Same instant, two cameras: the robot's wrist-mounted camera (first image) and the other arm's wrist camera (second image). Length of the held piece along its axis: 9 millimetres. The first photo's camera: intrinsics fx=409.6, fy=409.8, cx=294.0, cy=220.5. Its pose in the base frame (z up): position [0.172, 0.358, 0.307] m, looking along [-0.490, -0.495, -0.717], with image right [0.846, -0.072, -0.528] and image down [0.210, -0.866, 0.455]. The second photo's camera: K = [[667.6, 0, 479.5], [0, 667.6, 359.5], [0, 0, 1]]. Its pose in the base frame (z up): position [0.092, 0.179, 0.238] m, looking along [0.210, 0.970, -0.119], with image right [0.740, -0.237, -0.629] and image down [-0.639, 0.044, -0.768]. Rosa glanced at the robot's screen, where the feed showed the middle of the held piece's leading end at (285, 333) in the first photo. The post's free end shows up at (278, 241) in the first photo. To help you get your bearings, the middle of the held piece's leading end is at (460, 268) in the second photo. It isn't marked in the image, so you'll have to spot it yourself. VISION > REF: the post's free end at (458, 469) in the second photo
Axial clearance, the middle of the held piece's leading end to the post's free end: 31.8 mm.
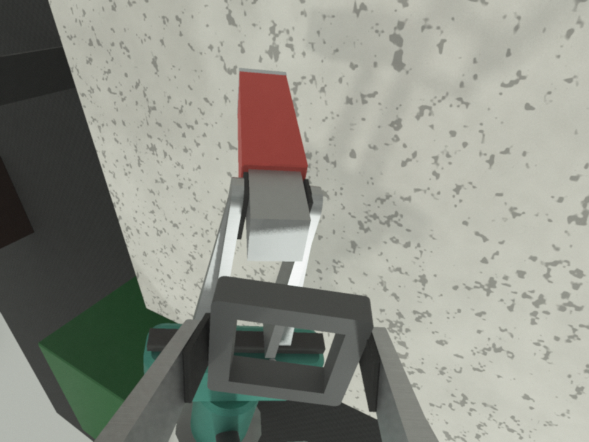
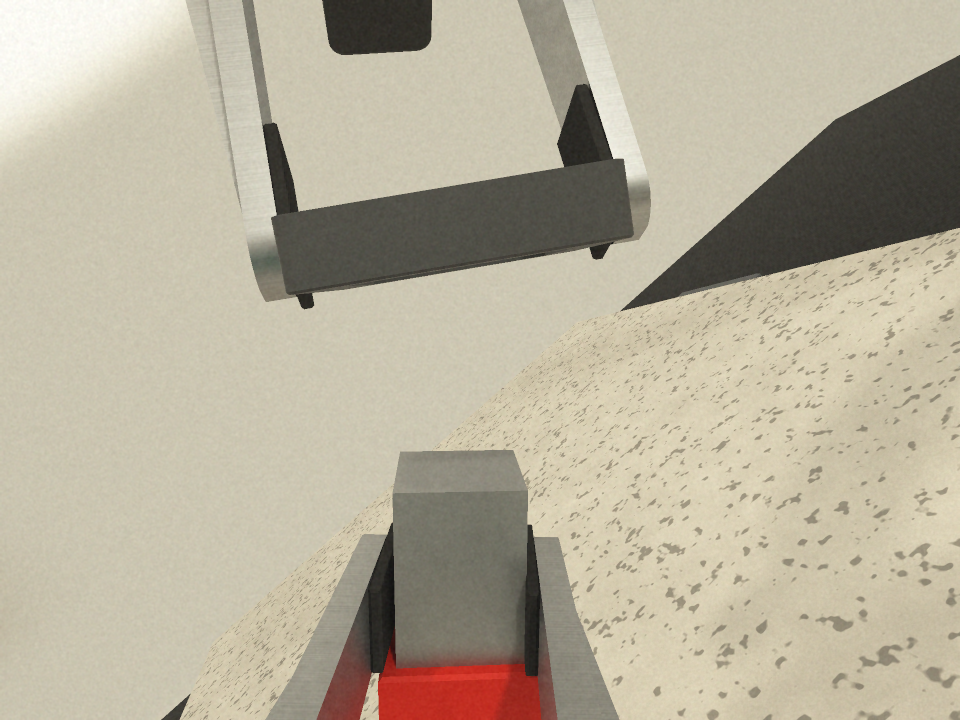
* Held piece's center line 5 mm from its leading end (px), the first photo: (283, 347)
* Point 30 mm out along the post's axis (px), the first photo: (286, 315)
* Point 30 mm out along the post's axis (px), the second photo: (458, 279)
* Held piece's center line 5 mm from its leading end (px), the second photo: (454, 233)
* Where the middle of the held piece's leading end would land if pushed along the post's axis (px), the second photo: (460, 482)
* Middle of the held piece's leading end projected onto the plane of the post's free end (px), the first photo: (276, 253)
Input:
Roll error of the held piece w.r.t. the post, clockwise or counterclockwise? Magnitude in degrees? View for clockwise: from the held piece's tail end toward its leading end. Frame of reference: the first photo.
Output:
Clockwise, 1°
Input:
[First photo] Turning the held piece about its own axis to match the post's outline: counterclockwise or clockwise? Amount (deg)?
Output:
Counterclockwise, 1°
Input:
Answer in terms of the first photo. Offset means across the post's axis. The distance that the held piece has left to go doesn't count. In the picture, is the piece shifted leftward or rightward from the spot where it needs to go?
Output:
It's shifted leftward.
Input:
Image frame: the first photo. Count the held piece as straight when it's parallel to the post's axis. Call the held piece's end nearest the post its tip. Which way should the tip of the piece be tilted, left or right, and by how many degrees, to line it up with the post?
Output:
Left, 9 degrees
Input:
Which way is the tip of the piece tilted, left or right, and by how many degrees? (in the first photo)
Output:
Right, 9 degrees
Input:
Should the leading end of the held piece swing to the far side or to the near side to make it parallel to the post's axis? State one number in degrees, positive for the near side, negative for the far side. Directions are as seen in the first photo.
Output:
5
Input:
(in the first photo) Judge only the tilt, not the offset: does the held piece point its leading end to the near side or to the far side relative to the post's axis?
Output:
Far side
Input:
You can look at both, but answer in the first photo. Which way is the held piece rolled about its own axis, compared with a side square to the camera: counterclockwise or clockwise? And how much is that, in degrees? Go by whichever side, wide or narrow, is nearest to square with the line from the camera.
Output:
Clockwise, 5°
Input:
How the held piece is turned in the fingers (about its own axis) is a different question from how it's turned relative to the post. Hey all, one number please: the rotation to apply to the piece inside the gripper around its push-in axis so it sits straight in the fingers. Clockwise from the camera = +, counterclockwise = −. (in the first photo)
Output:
-8°
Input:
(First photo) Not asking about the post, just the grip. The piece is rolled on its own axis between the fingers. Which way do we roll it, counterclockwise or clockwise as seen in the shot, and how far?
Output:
Counterclockwise, 8°
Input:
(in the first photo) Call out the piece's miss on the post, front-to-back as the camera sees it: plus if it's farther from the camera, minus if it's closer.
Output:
+6 mm
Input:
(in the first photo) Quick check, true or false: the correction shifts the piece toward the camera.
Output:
True
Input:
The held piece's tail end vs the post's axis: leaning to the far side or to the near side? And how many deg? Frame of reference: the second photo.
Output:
Far side, 3°
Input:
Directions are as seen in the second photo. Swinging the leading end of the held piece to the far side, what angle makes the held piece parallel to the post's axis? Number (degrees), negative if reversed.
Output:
3
